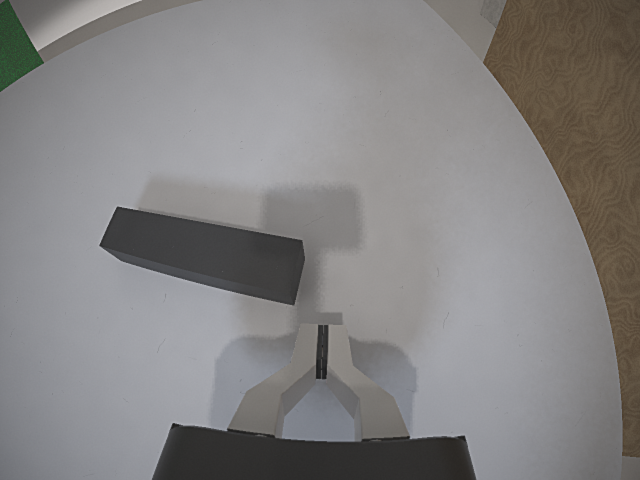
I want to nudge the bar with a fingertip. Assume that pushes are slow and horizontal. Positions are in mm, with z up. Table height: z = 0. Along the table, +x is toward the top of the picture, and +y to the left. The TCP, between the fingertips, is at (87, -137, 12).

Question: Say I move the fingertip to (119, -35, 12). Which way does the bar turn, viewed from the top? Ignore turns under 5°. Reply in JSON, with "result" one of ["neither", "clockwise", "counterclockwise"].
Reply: {"result": "neither"}
